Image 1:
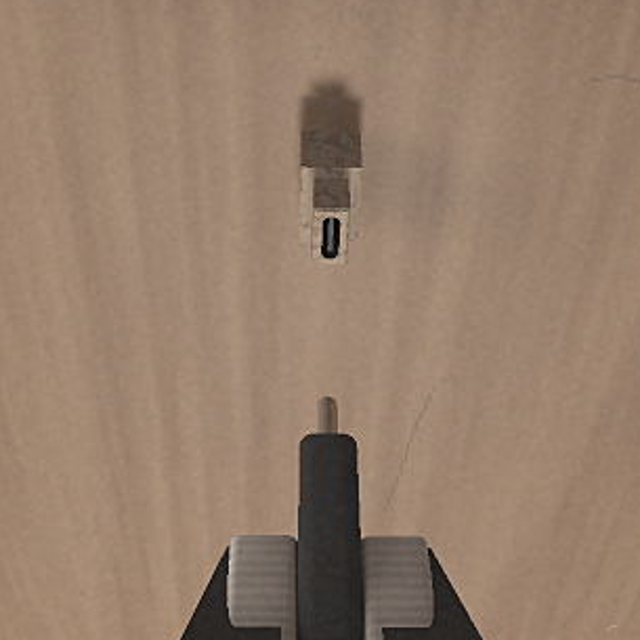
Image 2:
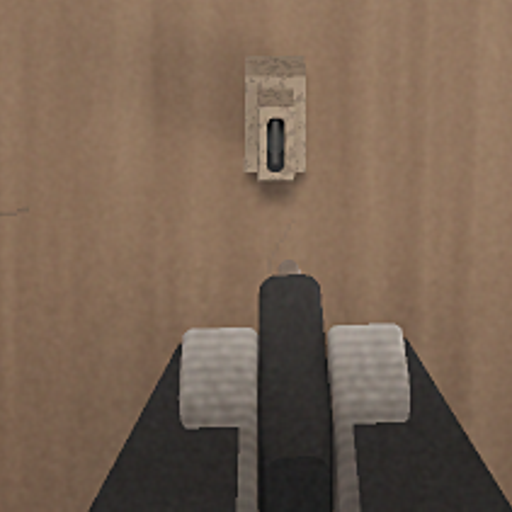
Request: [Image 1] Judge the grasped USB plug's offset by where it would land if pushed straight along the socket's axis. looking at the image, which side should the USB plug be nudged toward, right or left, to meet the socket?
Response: right
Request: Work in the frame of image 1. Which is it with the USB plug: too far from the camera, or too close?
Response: Too close to the camera, 2.4 mm.
